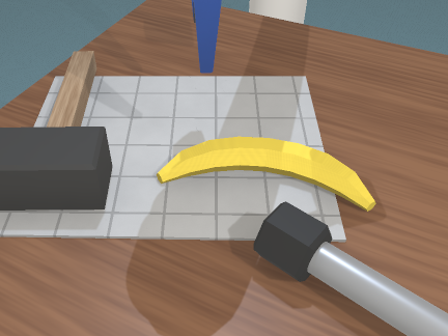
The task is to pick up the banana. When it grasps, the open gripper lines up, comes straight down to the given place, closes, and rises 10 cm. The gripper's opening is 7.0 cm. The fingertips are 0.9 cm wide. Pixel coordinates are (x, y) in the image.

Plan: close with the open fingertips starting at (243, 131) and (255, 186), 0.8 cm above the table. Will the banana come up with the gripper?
Yes.
